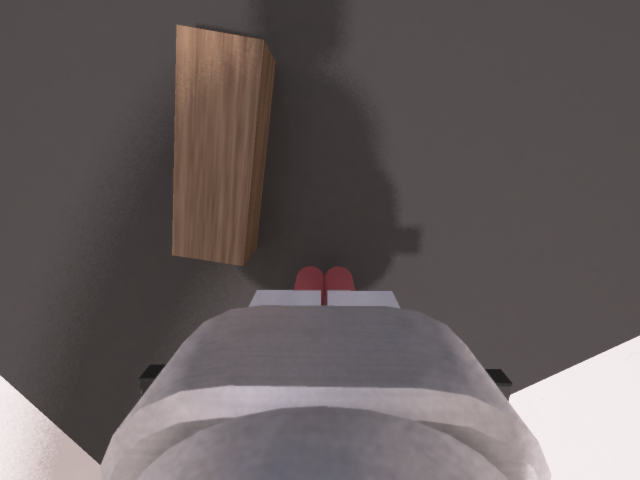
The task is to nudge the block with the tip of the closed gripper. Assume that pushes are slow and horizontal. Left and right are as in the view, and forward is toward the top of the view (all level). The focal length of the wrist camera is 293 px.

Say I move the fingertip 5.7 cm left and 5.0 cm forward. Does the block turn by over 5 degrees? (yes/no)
yes
